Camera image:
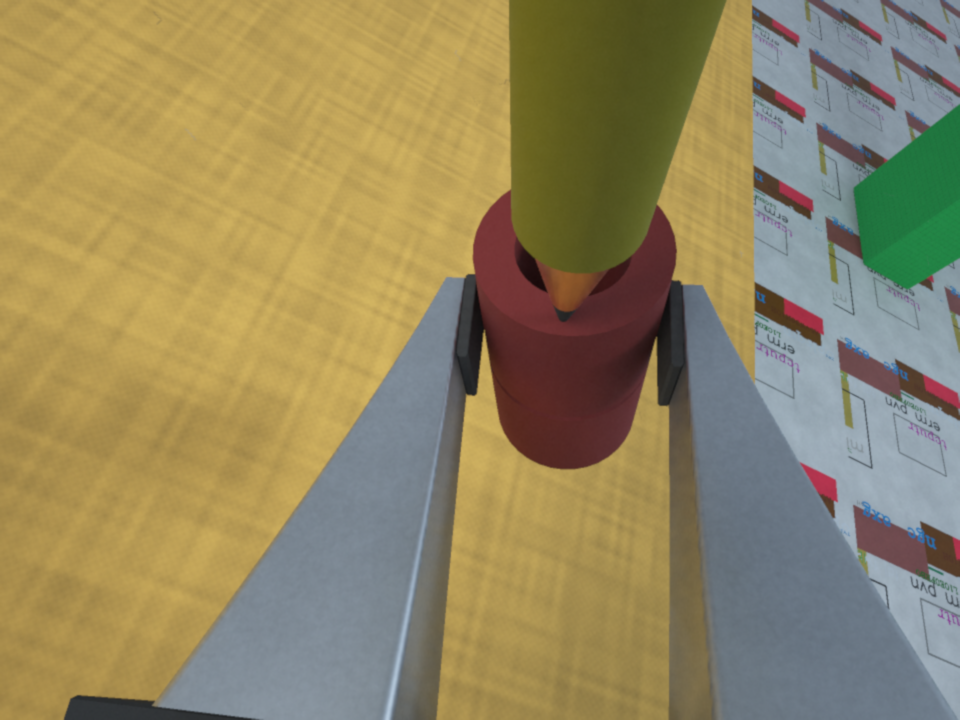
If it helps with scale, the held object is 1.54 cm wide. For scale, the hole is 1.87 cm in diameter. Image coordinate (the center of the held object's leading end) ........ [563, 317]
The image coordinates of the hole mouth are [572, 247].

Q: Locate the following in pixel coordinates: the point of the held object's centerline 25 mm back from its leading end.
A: [576, 233]

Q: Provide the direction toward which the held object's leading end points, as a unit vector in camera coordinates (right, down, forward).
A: [0.06, 0.34, 0.94]

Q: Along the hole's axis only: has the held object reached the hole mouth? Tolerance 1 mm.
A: Yes

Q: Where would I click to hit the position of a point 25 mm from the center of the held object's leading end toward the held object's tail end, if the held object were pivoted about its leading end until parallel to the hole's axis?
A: [567, 210]

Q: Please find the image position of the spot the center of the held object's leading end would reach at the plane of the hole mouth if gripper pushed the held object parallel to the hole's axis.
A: [563, 318]

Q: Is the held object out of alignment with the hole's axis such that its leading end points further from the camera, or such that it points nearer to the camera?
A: Further

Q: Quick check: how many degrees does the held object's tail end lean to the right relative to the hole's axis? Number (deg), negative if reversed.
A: +3

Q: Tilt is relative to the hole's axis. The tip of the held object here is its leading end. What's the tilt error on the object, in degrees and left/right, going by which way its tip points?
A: 3° left

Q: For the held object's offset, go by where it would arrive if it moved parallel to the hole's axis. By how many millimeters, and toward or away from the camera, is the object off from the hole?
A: 13.1 mm toward the camera.

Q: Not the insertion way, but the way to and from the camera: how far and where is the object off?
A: 13.1 mm too close to the camera
